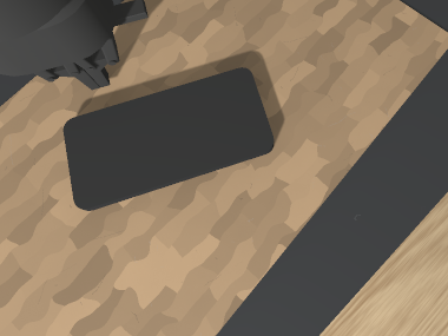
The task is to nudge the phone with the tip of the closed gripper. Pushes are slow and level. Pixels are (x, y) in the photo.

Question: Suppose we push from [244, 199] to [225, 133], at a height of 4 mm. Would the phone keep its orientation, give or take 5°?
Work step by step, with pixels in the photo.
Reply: In the photo, it goes mostly up.
The center of mass is at [169, 135].
The push's line passes right of the center of mass.
Pushing up, right of the center of mass, turns it counterclockwise.
Answer: No.
